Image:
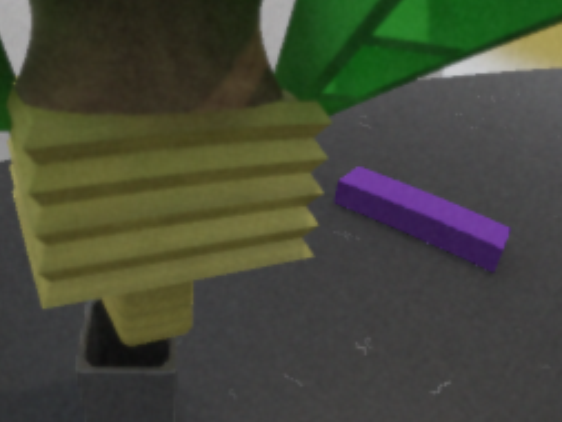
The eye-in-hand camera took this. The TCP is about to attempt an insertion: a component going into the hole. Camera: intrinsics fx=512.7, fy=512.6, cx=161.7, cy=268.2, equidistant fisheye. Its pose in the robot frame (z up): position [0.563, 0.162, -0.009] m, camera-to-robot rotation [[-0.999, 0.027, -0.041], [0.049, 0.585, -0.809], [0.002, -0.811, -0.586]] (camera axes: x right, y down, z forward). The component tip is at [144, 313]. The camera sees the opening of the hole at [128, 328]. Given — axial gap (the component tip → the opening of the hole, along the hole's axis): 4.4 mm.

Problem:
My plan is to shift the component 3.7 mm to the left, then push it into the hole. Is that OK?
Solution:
No. Swing the component's tail end 6° toward the viewer, pivoting on its leading end. Turn it 20° clockwise, as seen from its tail end. Then make that move, and guide it straight in.
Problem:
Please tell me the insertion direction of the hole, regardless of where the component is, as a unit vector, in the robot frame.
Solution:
[0.00, 0.00, -1.00]
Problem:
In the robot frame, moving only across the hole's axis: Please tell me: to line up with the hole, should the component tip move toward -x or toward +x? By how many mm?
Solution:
+x, 3.7 mm
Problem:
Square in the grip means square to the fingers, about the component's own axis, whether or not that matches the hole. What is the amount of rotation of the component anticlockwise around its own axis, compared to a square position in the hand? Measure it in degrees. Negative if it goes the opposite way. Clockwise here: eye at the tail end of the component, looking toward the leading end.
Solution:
20
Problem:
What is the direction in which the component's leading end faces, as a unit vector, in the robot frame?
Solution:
[0.00, 0.10, -0.99]
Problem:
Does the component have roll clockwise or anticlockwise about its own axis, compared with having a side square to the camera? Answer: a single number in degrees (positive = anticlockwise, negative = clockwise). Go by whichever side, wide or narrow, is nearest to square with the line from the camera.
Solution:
17
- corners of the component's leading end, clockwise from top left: [100, 296], [160, 285], [192, 332], [124, 347]
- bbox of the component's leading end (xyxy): [100, 285, 192, 347]
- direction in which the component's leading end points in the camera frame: [0.00, 0.87, 0.50]
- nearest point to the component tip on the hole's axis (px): [127, 314]
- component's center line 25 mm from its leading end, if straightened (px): [141, 217]
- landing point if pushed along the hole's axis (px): [144, 328]
